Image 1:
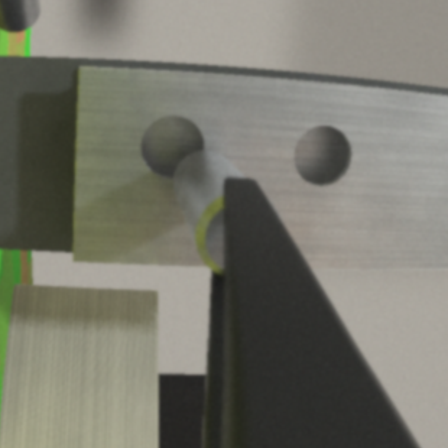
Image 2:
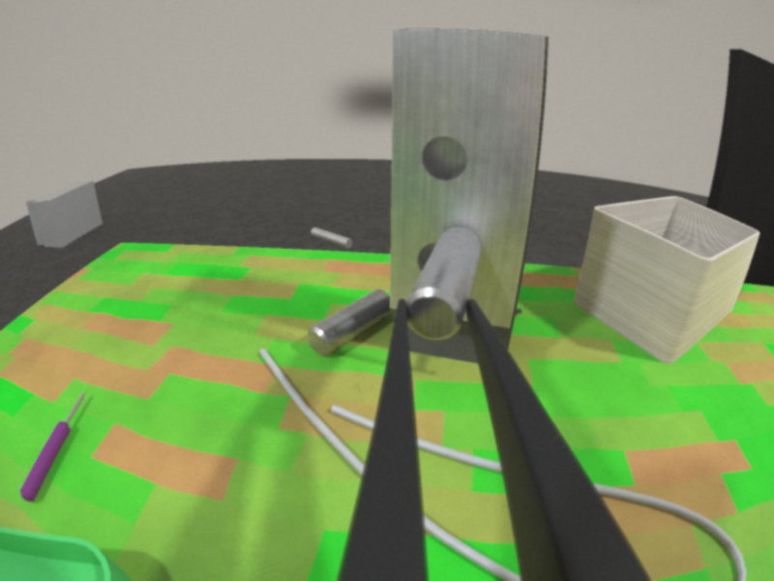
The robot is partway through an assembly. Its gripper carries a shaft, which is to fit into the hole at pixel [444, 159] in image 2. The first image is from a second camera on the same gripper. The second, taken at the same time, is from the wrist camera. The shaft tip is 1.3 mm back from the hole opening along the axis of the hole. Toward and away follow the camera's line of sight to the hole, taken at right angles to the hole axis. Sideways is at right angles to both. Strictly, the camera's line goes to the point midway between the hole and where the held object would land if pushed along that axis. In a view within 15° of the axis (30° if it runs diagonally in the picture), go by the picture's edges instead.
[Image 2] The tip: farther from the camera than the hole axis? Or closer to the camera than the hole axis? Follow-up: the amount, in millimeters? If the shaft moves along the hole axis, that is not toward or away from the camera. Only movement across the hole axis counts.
Farther, 32.5 mm
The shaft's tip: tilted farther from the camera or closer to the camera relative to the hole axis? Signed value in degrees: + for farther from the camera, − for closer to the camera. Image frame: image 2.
0
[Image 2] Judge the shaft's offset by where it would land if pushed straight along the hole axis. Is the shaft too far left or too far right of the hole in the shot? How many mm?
Right, 25.8 mm
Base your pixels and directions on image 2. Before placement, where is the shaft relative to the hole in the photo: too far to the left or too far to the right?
It's too far to the right.
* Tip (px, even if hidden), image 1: (203, 180)
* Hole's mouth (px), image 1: (323, 156)
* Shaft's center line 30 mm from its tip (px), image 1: (218, 202)
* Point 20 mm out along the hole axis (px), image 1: (344, 166)
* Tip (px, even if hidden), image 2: (459, 246)
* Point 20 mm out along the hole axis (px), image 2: (435, 167)
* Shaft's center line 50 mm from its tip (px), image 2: (439, 297)
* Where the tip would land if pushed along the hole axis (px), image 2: (460, 245)
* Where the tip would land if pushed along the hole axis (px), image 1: (203, 179)
